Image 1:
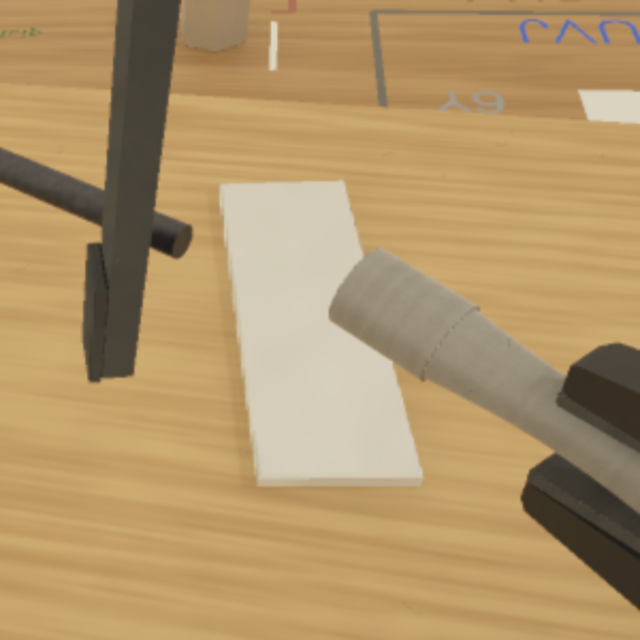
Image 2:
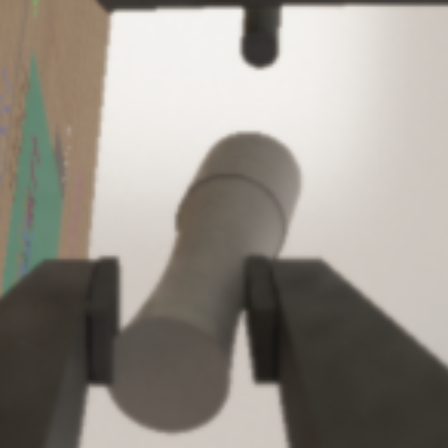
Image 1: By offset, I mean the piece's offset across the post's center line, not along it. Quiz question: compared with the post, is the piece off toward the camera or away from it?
Away from it
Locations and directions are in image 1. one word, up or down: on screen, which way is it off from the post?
up
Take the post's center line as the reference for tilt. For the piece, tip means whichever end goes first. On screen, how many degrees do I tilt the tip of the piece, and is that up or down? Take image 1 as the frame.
9°, down
